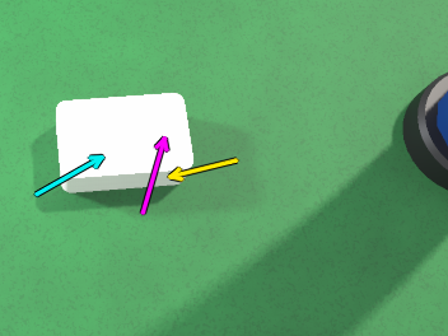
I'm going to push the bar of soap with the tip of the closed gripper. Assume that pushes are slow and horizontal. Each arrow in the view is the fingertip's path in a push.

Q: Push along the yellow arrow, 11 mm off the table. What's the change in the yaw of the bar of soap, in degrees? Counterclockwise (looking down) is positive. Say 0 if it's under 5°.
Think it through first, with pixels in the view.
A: The push goes from [236, 160] to [170, 176].
In the view, it goes mostly left.
The center of mass is at [121, 143].
The push's line passes below the center of mass.
Pushing left, below the center of mass, turns it clockwise.
Answer: -14
